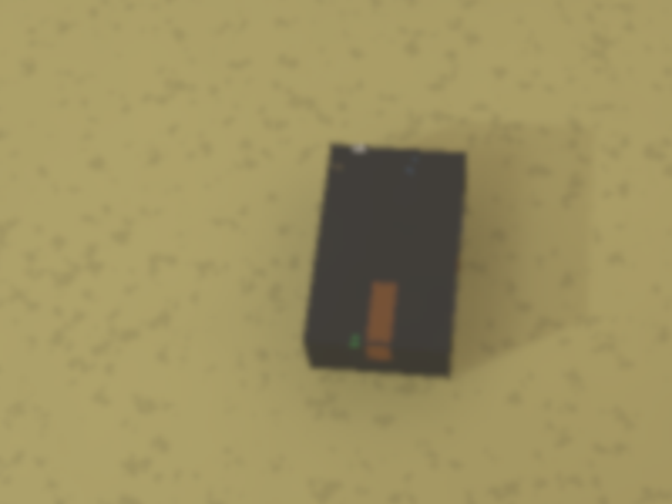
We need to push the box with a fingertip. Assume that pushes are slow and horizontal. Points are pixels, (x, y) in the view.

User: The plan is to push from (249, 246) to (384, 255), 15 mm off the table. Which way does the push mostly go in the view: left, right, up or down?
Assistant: right

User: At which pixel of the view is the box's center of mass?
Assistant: (389, 258)

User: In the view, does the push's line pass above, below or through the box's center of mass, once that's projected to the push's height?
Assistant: Through it

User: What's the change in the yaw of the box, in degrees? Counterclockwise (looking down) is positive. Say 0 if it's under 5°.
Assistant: 0
